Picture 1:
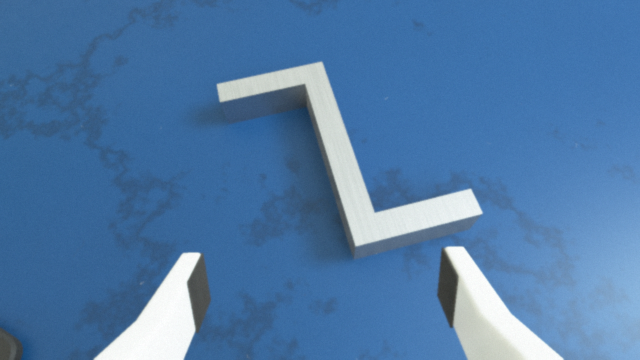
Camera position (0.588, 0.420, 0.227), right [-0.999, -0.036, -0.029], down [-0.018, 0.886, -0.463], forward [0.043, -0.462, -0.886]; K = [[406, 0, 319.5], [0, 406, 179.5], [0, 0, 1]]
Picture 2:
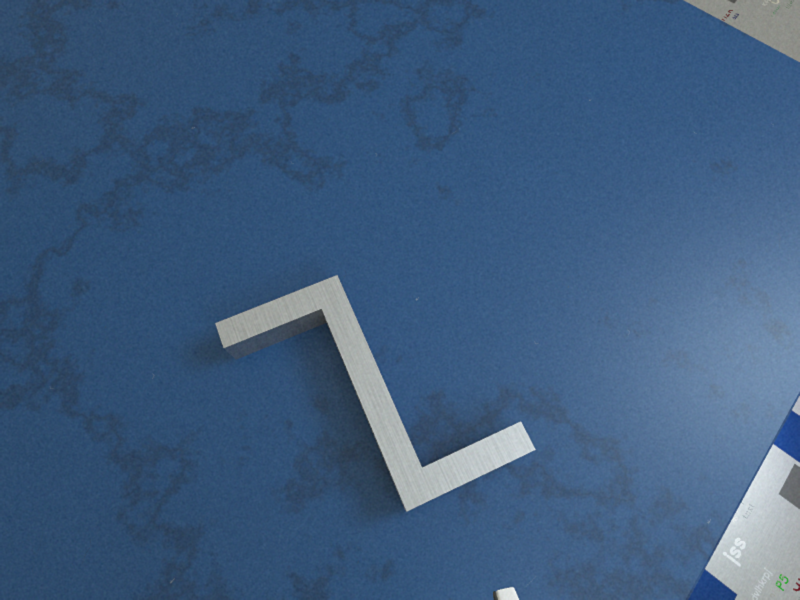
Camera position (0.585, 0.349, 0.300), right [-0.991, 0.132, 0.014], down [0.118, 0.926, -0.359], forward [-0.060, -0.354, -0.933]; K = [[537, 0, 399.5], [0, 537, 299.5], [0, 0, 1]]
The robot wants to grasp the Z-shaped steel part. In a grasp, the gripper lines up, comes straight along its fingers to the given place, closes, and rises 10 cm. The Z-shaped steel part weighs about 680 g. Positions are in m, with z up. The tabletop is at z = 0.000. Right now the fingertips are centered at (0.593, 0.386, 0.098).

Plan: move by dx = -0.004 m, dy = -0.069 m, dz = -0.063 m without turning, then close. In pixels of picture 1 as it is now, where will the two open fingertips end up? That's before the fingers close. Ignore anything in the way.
(267, 177) and (405, 174)

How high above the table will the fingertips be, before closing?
0.035 m

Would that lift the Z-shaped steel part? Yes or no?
No

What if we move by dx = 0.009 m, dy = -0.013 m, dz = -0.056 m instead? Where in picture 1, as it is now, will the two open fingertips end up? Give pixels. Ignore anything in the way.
(225, 279) and (387, 275)

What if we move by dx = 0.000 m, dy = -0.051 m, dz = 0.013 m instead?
(221, 124) and (433, 117)

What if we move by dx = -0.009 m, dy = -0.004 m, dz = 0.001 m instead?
(236, 266) and (467, 260)

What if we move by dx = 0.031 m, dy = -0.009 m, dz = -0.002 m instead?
(122, 250) and (342, 245)
